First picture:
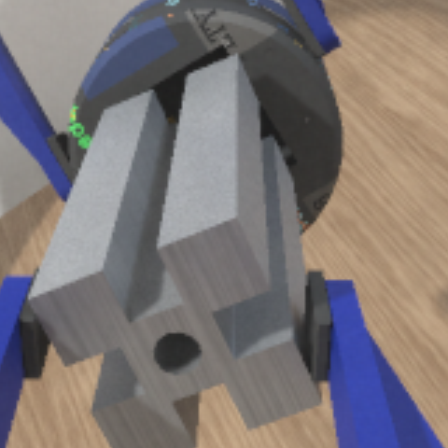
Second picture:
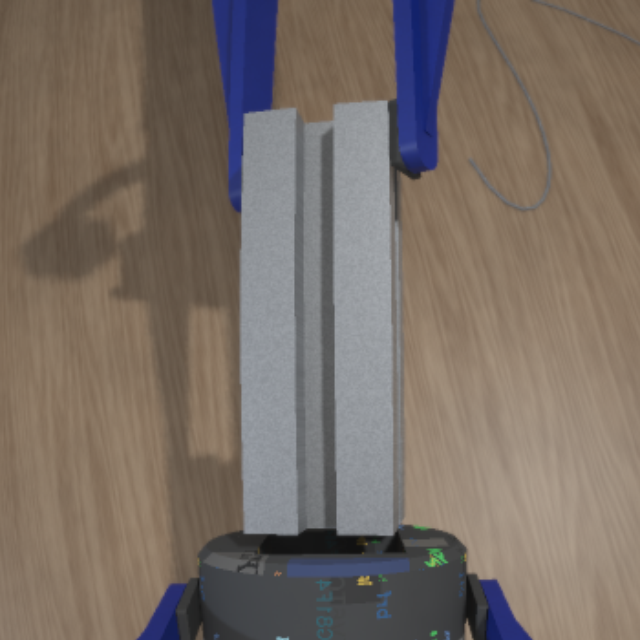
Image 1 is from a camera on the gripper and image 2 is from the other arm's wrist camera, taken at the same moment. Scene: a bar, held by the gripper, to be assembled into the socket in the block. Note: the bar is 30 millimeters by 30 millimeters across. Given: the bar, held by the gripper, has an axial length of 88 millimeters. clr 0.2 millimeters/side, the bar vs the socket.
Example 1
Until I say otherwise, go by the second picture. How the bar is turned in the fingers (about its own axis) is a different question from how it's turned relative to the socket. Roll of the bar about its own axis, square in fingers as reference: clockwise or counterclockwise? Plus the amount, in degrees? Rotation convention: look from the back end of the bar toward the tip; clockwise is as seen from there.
counterclockwise, 24°
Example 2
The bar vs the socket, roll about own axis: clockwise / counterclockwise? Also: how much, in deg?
clockwise, 8°
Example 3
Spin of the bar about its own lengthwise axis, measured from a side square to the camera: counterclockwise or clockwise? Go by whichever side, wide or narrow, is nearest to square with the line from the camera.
clockwise
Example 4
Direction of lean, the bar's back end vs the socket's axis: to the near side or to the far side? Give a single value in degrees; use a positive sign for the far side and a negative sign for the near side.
1
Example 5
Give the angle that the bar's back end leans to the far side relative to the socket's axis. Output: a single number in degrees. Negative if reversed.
1
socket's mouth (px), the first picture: (199, 140)
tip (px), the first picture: (199, 145)
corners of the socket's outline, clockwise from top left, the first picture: (100, 117), (222, 43), (297, 162), (177, 231)
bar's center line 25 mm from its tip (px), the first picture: (195, 187)
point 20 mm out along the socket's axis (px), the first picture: (195, 170)
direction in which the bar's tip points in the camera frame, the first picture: [0.01, -0.36, 0.93]
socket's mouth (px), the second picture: (331, 541)
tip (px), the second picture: (331, 524)
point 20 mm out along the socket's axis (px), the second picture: (330, 449)
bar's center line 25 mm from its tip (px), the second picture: (329, 408)
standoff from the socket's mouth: 3.7 mm
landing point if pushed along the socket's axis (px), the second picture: (331, 541)
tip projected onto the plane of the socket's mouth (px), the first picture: (200, 140)
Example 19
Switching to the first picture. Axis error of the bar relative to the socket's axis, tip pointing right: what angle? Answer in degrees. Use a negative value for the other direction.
0
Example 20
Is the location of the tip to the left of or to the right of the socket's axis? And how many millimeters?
right, 0.1 mm
